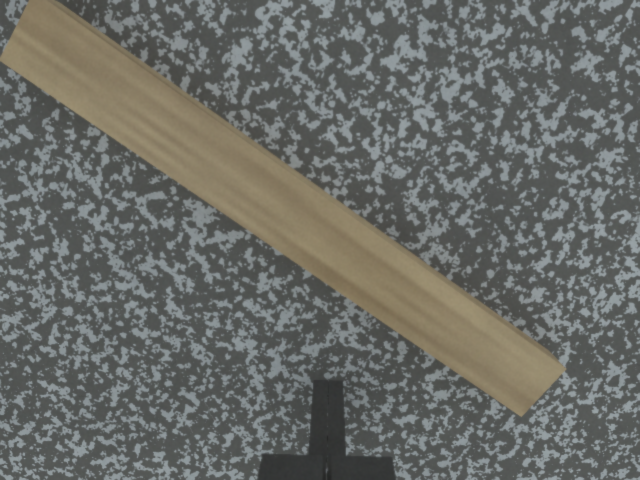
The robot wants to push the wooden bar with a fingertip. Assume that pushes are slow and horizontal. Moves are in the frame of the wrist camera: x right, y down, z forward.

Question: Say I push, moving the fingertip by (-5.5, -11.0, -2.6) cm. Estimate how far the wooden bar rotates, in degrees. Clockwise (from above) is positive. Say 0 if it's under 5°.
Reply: 15

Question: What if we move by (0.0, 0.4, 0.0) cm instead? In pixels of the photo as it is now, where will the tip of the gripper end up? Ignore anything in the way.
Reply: (327, 417)

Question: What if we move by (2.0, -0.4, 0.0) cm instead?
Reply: (385, 393)

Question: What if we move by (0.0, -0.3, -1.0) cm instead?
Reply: (328, 406)
